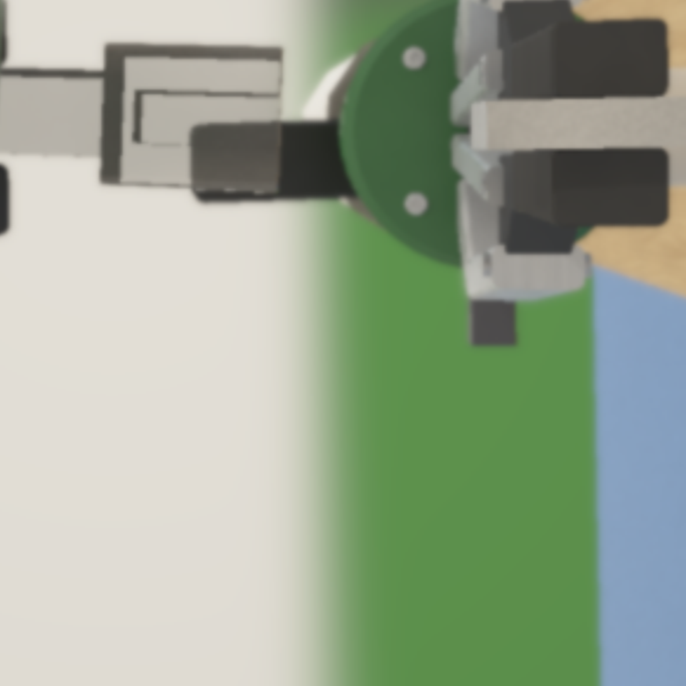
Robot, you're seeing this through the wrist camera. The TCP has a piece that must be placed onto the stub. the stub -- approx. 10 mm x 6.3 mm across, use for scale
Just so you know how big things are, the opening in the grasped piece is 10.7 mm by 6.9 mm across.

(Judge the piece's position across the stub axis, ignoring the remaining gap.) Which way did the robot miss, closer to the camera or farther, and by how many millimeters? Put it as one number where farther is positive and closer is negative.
-5.0 mm

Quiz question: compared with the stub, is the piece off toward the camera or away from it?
Toward it

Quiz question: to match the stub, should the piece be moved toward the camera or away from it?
Away from it

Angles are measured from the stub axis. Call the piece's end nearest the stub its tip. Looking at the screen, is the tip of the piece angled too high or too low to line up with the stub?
Too low

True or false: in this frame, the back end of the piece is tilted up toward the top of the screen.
True

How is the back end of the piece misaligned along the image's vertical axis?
Tilted up

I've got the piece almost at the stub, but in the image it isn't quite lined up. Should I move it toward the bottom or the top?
bottom

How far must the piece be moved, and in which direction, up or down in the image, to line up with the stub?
1.0 mm down

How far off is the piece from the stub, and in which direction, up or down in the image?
1.0 mm up
